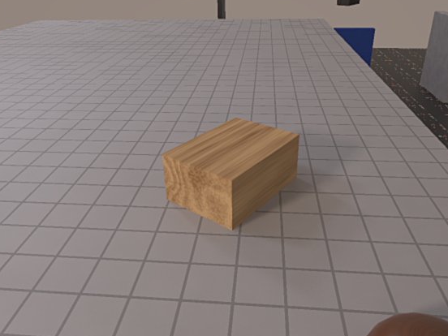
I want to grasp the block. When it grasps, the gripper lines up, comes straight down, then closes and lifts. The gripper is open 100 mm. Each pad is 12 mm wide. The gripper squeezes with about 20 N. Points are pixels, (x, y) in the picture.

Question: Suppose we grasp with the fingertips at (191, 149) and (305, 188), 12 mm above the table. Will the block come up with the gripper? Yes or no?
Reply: Yes
